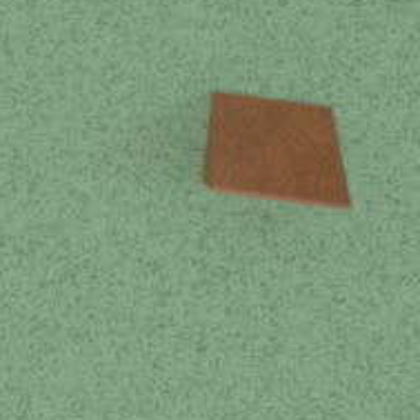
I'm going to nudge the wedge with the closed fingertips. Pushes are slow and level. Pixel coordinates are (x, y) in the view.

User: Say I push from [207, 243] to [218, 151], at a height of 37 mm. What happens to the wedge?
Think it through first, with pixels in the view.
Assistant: In the view, it goes mostly up.
The center of mass is at [271, 159]. Projected to the push's height, it's at [281, 162].
The push's line passes left of the center of mass.
Pushing up, left of the center of mass, turns it clockwise.
Answer: It slides, and turns clockwise by about 40° (seen from above).
